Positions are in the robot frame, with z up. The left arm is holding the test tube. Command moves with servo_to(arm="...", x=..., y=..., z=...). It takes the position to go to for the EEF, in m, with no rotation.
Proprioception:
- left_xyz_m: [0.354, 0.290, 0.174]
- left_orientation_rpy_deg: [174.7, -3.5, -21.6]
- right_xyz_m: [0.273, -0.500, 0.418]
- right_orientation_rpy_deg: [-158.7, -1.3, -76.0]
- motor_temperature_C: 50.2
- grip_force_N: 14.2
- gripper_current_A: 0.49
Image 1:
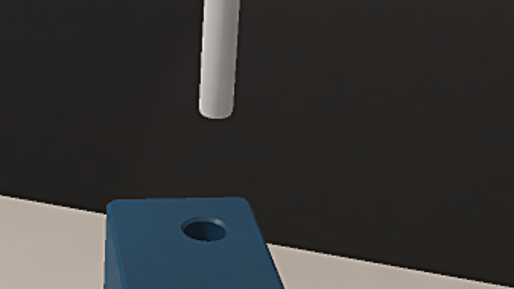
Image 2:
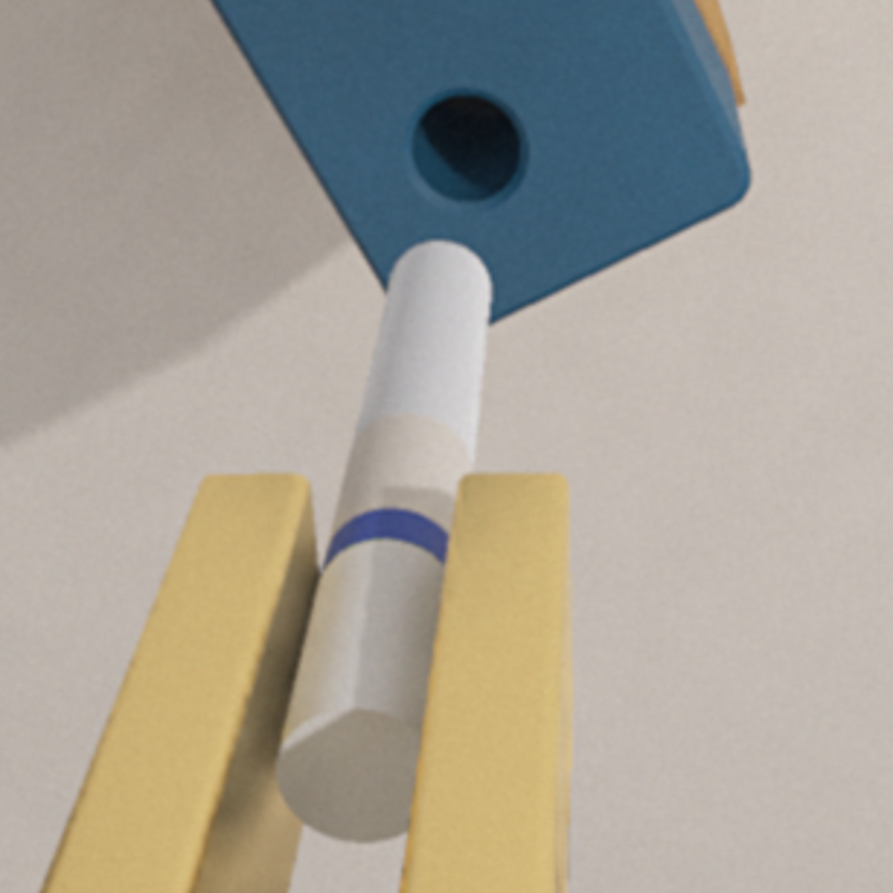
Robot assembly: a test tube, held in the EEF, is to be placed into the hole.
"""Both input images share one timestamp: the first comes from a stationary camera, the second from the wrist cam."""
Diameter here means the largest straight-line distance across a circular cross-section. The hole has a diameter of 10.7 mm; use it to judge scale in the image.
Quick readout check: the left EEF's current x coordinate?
0.354 m
